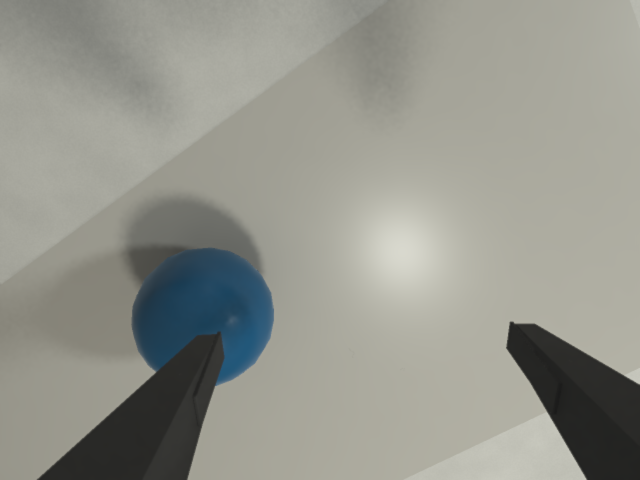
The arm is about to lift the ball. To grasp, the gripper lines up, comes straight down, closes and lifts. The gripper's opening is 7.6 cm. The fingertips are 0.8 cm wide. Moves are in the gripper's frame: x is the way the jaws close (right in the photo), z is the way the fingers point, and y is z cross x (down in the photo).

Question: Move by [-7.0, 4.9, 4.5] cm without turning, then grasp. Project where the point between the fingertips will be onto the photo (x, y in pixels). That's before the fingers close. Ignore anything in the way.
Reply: [181, 383]

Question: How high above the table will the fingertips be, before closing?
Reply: 5.6 cm

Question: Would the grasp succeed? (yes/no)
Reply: no

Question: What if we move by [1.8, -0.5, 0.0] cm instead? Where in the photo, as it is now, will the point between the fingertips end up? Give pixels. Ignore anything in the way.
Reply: [435, 322]

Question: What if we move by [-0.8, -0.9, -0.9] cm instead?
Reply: [334, 329]

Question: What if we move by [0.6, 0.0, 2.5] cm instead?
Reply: [375, 294]
